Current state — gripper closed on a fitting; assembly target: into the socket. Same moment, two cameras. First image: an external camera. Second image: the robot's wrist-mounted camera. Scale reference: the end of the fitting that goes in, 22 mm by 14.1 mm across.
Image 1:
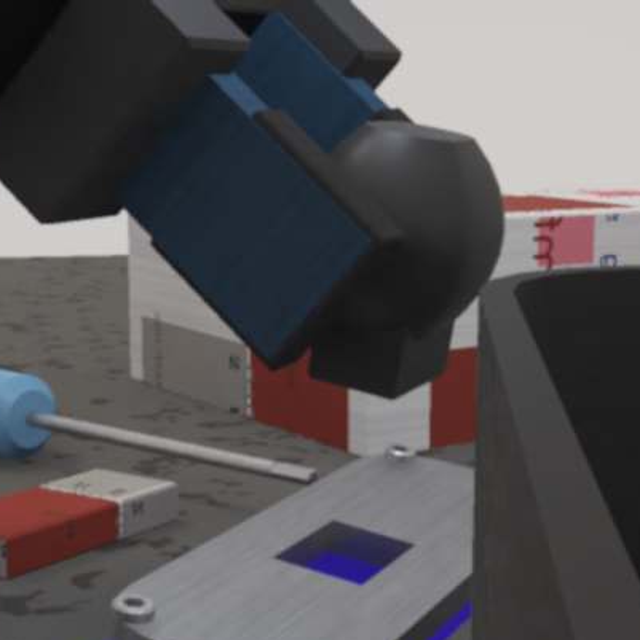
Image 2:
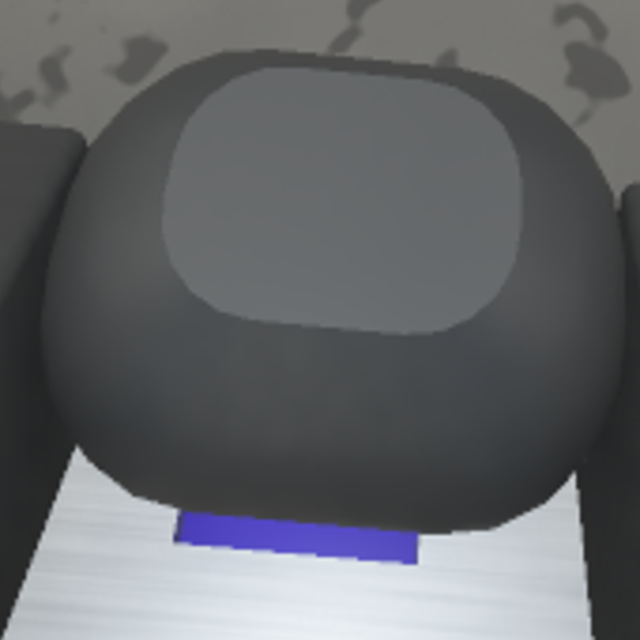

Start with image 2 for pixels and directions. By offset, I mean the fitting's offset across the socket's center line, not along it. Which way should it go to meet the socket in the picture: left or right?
Left
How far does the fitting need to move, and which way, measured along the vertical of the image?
0.9 mm toward the bottom
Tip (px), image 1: x=378, y=376
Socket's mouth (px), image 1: x=346, y=551
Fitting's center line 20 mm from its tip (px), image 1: x=400, y=250
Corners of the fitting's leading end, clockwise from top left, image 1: x=310, y=378, x=364, y=355, x=441, y=375, x=392, y=400
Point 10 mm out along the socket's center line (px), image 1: x=356, y=492
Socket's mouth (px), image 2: x=307, y=461
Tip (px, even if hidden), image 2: x=338, y=372
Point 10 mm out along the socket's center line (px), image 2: x=305, y=439
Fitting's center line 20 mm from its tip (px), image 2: x=341, y=294
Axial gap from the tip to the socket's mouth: 30.0 mm
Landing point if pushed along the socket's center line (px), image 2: x=337, y=451
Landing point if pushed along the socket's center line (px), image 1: x=345, y=558
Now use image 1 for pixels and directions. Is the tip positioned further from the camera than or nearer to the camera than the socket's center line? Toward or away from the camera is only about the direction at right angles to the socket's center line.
Nearer
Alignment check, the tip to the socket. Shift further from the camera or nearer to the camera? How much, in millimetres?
3.1 mm further
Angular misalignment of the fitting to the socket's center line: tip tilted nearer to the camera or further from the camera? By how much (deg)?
0°
